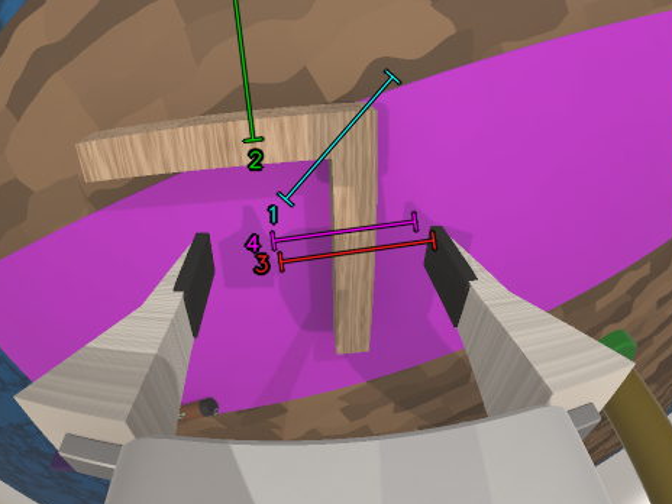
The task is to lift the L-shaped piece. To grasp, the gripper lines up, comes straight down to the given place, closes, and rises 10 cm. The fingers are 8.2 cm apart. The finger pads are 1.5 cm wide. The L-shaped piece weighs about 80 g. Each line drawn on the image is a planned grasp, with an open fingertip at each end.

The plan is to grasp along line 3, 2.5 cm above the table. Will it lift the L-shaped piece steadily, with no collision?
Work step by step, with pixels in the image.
Open fingertips: [280, 261] and [433, 240]
Way in: clear.
Between the pads: nothing. They close 0.3 cm short of it.
Answer: No
